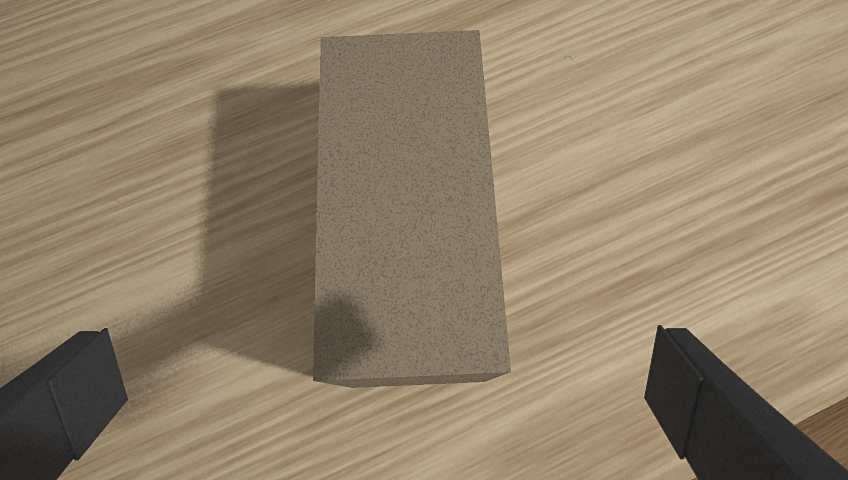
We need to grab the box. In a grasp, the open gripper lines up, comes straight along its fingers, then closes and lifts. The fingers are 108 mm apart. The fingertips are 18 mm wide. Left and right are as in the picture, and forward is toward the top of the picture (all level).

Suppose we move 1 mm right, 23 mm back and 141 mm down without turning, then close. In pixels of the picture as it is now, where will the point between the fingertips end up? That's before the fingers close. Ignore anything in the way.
[412, 438]

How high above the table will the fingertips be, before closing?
27 mm

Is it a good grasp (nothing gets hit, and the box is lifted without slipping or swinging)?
No

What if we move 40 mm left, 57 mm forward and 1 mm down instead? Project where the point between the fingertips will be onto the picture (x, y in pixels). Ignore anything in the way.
[220, 121]

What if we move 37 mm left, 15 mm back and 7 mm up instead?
[174, 443]

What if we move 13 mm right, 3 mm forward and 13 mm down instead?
[446, 356]

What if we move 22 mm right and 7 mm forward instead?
[491, 326]

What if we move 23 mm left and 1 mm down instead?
[273, 363]

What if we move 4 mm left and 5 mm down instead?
[363, 365]

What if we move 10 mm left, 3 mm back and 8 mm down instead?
[339, 380]
